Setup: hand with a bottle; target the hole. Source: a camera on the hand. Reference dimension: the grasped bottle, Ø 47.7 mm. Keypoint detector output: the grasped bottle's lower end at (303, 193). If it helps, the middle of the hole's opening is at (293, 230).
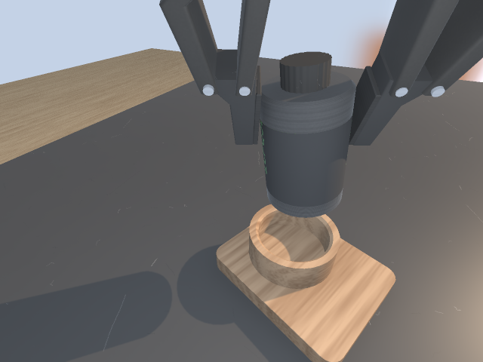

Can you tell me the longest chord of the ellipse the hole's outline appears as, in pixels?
73
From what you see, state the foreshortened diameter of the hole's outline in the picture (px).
51
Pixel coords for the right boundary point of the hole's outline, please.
(330, 238)
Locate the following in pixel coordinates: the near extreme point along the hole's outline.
(288, 258)
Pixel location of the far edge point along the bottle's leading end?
(306, 173)
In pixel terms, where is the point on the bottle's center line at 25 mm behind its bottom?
(303, 162)
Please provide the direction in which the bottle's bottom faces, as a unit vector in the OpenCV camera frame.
[0.13, 0.78, 0.61]
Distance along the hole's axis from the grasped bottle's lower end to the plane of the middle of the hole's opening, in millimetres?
35.2 mm
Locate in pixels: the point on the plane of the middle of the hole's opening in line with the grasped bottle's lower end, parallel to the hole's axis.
(296, 230)
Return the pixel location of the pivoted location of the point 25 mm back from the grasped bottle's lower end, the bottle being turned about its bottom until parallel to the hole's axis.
(309, 161)
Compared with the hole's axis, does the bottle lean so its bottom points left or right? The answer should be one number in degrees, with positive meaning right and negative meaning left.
7
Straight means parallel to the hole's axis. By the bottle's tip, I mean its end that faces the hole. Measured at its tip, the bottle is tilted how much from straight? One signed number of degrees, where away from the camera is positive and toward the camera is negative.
+4°
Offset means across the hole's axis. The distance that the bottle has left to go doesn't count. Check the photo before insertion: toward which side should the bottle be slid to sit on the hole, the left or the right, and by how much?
The left, 2.1 mm
